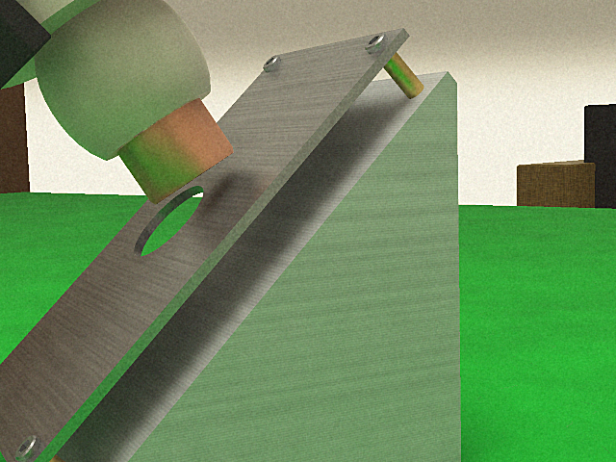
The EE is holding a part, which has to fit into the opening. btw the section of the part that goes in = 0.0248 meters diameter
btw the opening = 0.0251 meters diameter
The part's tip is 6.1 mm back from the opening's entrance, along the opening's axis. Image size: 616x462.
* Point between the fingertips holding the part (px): (86, 5)
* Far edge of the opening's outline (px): (159, 210)
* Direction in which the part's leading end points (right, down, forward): [0.55, 0.83, 0.11]
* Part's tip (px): (194, 178)
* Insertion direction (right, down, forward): [0.64, 0.66, 0.39]
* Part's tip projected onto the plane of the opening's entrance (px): (211, 194)
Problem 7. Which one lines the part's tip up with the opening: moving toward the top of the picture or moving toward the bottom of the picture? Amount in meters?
0.0125 m down
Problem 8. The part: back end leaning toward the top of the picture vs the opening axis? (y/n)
Yes
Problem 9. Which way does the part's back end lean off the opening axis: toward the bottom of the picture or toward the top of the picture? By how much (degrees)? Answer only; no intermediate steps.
11 deg up
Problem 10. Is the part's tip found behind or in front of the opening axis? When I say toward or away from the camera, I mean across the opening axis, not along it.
In front
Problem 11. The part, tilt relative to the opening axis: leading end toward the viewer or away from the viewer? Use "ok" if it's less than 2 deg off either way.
Toward
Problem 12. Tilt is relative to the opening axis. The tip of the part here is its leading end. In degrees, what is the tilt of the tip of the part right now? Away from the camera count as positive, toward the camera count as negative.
-16°
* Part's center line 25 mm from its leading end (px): (137, 95)
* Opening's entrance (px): (168, 220)
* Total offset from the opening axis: 0.0165 m
